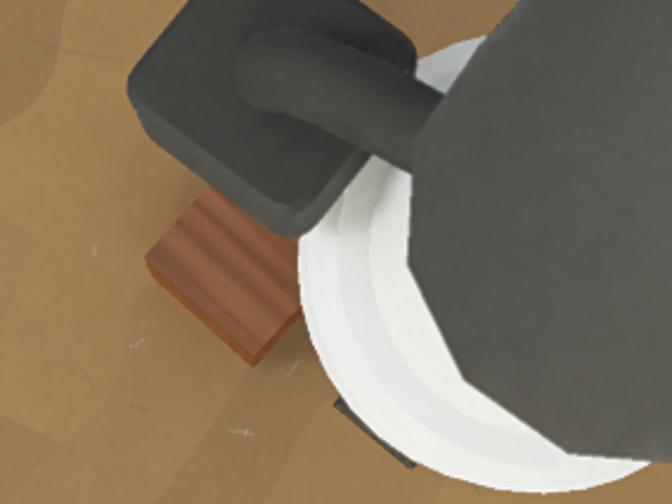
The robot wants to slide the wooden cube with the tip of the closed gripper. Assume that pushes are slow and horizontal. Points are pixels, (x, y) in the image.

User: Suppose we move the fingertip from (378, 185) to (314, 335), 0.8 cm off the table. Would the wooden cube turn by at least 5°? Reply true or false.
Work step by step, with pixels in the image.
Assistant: In the image, it goes mostly down.
The center of mass is at (248, 262). Projected to the push's height, it's at (248, 268).
The push's line passes right of the center of mass.
Pushing down, right of the center of mass, turns it clockwise.
Answer: true
